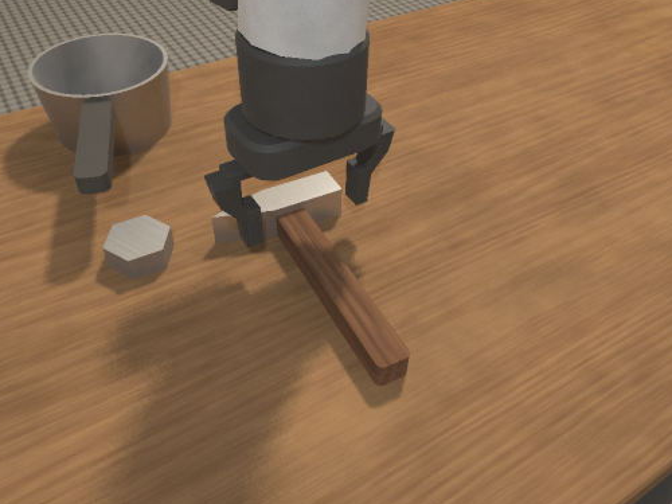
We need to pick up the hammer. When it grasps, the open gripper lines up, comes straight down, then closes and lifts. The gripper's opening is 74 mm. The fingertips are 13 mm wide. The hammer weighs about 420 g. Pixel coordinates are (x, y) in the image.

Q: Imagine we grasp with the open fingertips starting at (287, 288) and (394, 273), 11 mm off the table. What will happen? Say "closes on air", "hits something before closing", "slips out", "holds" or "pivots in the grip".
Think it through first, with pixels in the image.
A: Way in: clear.
The fingers overlap it by 8 mm from their tips.
Width at the pads: 28 mm
Once gripped, the pads press on it about 15° from head-on.
Weight: about 420 g
Center of mass: (291, 213), 75 mm horizontally from the middle of where it's gripped
That's more twist than the pads can resist.
Answer: pivots in the grip
